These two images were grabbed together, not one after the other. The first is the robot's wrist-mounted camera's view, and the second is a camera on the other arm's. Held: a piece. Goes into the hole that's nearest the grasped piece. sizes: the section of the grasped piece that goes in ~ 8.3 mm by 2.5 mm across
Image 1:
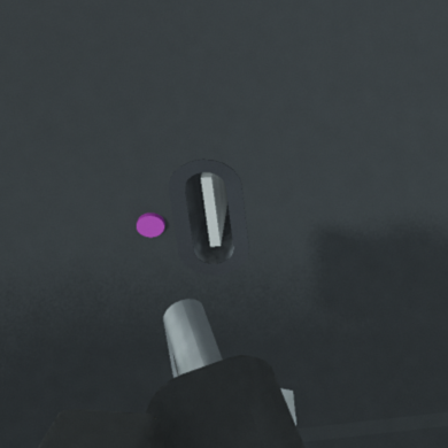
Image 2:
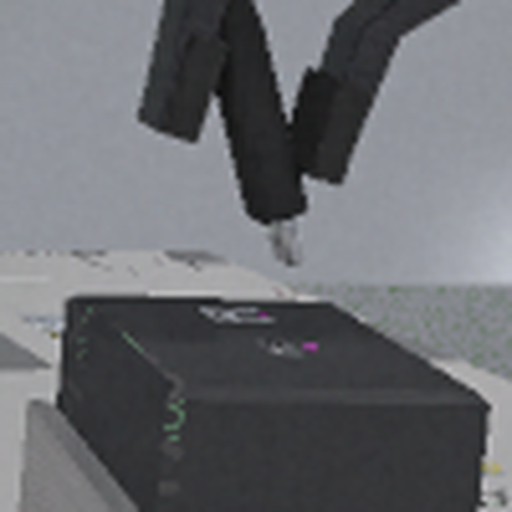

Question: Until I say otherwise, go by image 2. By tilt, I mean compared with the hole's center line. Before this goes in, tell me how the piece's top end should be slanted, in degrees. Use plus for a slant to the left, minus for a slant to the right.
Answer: -19°

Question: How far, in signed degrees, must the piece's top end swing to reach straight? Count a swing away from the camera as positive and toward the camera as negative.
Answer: +5°
